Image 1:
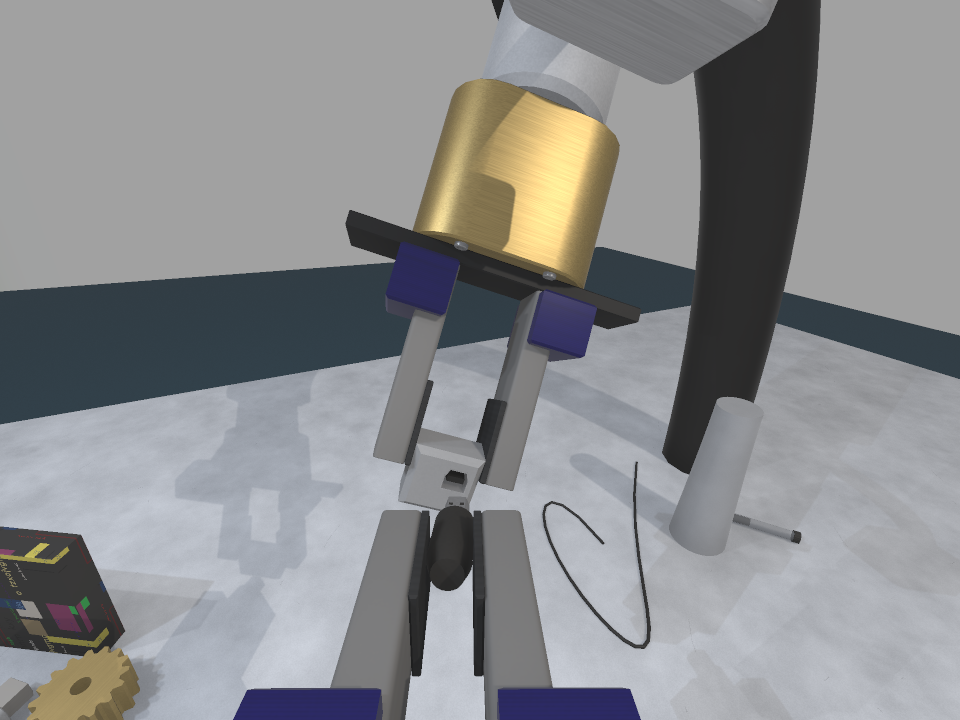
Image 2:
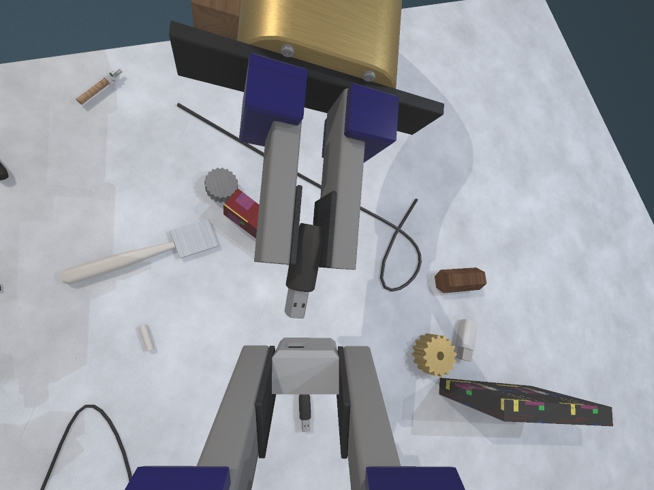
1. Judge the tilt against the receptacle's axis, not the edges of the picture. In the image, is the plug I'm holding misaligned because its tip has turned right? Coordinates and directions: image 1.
Yes

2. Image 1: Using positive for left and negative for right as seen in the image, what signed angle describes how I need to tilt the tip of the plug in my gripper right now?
6°

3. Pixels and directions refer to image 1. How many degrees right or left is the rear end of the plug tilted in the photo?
6° left.

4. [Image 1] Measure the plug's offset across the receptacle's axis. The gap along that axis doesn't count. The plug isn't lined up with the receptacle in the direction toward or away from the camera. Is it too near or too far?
Too far

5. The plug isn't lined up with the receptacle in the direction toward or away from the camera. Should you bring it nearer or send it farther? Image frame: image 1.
Nearer

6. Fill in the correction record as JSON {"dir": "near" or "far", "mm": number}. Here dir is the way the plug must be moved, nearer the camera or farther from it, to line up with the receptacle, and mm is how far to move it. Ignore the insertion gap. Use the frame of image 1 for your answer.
{"dir": "near", "mm": 2.4}

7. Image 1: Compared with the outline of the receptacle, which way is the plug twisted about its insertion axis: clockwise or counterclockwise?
It's twisted counterclockwise.

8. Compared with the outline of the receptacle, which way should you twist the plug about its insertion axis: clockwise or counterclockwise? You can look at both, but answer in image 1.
Twist it clockwise.

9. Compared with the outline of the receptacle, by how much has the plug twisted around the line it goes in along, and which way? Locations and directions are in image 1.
Anticlockwise, 18°.

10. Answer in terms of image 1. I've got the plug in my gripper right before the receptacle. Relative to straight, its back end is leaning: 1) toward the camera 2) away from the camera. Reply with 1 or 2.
1

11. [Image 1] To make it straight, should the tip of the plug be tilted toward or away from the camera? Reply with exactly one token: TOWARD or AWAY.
TOWARD

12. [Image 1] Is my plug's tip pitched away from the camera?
Yes.
